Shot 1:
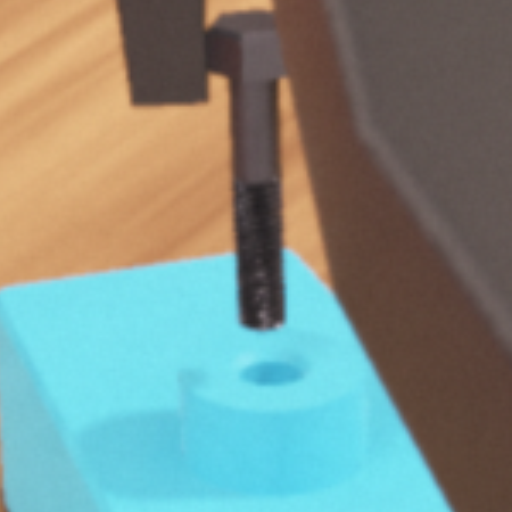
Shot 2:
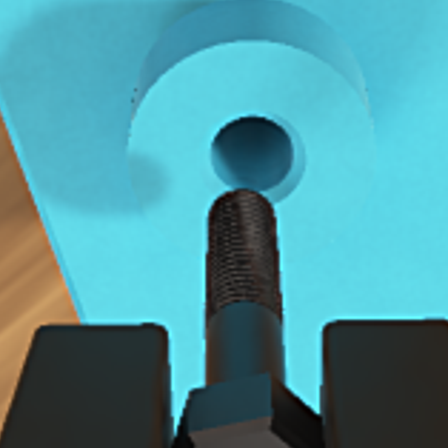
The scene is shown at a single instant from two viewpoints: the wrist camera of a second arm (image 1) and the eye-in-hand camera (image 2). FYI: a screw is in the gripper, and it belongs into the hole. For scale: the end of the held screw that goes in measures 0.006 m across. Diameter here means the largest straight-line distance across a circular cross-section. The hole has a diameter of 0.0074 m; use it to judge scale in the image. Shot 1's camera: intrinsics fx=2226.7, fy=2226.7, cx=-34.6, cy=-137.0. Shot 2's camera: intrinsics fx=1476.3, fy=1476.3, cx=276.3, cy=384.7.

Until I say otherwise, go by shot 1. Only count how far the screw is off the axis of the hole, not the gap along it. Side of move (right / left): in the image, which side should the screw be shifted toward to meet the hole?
Right
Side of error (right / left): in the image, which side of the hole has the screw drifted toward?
Left
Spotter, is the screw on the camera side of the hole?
Yes
